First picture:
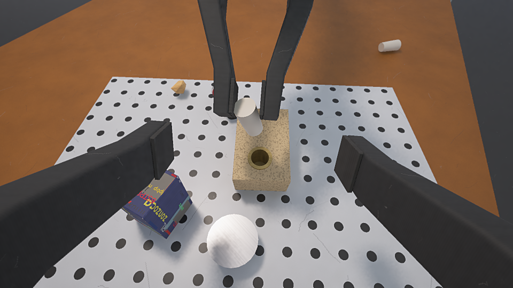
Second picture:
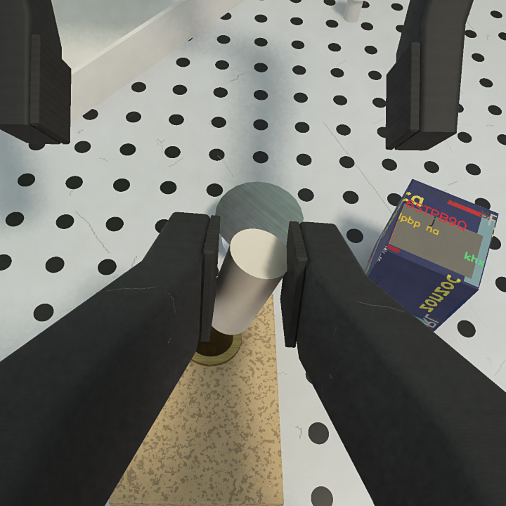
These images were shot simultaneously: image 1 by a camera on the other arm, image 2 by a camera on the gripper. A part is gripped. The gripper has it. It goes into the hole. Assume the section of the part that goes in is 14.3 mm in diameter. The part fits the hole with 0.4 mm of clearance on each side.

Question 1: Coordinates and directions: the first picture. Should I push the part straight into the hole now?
Not yet. Tilt the part's rear end 14° right, pivoting on its leading end. Shift the part 5 mm right and 11 mm closer to the camera. Then slide it straight in.
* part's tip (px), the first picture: (254, 128)
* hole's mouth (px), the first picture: (259, 157)
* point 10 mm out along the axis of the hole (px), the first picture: (260, 152)
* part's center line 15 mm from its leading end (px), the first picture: (249, 117)
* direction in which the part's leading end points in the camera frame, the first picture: [0.23, 0.44, 0.87]
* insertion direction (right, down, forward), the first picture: [-0.01, 0.44, 0.90]
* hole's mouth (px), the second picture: (210, 336)
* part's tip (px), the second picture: (228, 314)
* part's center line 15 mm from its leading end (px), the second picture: (244, 284)
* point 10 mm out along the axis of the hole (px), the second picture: (211, 320)
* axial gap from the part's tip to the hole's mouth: 30 mm
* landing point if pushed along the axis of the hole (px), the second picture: (225, 365)
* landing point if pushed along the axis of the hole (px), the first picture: (254, 146)
